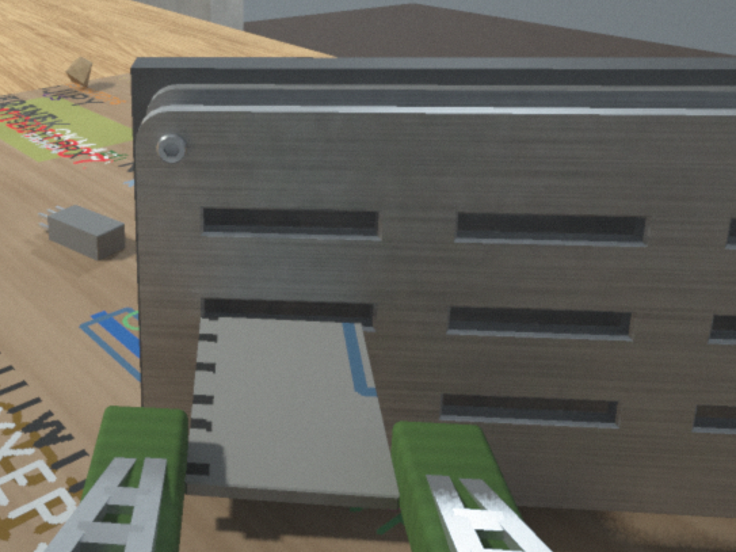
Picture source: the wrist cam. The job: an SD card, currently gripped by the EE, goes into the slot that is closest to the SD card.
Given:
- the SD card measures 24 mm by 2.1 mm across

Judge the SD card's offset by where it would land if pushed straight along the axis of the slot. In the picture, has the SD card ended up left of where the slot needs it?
Yes
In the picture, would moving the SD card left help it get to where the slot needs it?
No
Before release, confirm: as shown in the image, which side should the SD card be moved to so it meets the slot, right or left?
Right
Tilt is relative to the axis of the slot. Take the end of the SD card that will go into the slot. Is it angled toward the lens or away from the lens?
Toward the lens
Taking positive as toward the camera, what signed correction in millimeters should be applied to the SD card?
+0.8 mm
